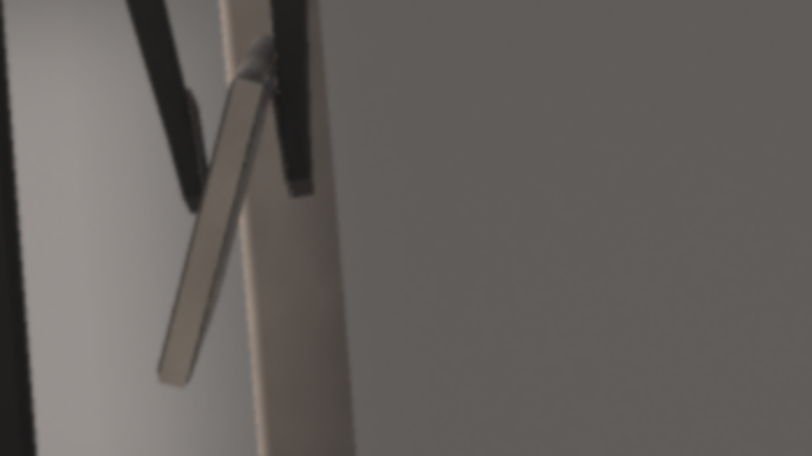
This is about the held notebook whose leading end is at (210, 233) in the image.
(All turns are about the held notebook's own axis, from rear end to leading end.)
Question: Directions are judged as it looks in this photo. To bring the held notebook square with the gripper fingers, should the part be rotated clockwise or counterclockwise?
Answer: counterclockwise
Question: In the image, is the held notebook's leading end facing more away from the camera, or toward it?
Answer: toward
